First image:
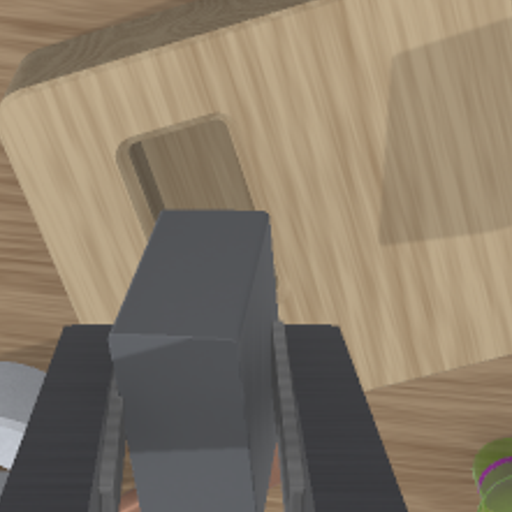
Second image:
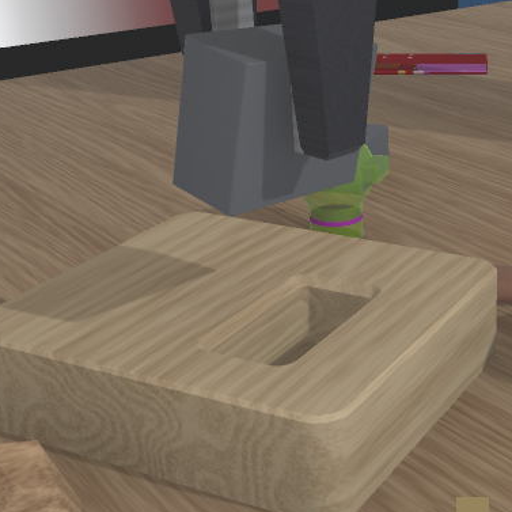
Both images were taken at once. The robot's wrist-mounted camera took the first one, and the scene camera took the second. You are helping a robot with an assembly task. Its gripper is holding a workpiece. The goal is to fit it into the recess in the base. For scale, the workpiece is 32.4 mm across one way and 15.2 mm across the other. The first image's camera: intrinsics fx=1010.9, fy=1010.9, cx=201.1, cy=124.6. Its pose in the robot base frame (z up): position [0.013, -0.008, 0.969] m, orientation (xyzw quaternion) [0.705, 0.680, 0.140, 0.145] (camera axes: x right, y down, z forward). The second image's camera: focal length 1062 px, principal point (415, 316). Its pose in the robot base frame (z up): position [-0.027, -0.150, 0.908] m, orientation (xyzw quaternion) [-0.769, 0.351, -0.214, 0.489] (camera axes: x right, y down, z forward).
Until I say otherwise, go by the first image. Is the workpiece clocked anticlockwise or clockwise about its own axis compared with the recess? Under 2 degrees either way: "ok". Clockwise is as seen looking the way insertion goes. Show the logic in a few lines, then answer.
Across its leading end, its midline runs from (173, 303) to (278, 307)
Matched to the recess, that would run from (175, 312) to (276, 298)
So it's rolled about 12° clockwise
Answer: clockwise
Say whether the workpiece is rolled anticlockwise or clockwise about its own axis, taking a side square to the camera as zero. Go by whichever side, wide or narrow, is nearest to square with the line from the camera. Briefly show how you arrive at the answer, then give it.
Across its leading end, its midline runs from (173, 303) to (278, 307)
Square to the camera, that would run from (173, 290) to (276, 320)
So it's rolled about 18° anticlockwise
Answer: anticlockwise
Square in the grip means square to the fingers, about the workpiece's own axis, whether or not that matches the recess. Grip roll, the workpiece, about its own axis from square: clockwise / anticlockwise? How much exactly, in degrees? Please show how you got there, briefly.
Across its leading end, its midline runs from (173, 303) to (278, 307)
Square in the fingers, that would run from (172, 299) to (278, 312)
So it's rolled about 6° anticlockwise
Answer: 6 degrees anticlockwise
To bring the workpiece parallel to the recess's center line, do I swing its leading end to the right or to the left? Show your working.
Leading end at (224, 305)
20 mm back along its center line: (197, 406)
If it were straight, that would be at (228, 396)
The difference has a component of 31.4 px to the left
At about 8.06 px/mm, that's 31.4 / 8.06 = 3.9 mm
Its tail end leans asin(3.9 / 20) = 11° that way, so its leading end points to the right
Answer: left
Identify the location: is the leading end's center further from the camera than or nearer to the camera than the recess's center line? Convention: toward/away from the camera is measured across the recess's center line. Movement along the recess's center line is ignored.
nearer
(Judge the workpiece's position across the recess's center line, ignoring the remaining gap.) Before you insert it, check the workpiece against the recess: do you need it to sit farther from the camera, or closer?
Farther
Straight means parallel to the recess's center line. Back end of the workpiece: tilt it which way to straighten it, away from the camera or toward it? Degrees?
Toward the camera, 5°
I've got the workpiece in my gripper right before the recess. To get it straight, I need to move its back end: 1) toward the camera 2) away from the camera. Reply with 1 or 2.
1
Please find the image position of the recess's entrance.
(206, 225)
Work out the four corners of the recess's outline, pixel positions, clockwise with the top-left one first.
(124, 150), (224, 121), (282, 295), (189, 320)
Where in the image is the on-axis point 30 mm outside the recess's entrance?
(207, 330)
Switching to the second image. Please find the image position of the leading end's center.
(267, 182)
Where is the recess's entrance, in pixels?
(293, 315)
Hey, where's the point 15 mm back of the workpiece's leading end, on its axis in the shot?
(278, 103)
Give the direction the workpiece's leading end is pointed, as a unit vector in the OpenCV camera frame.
[-0.19, 0.86, 0.48]
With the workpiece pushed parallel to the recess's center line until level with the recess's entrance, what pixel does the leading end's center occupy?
(277, 314)
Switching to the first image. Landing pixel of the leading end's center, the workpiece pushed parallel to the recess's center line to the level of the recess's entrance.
(221, 216)
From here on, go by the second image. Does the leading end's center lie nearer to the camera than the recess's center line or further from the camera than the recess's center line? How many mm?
0.9 mm further
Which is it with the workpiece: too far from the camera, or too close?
Too far from the camera, 0.9 mm.
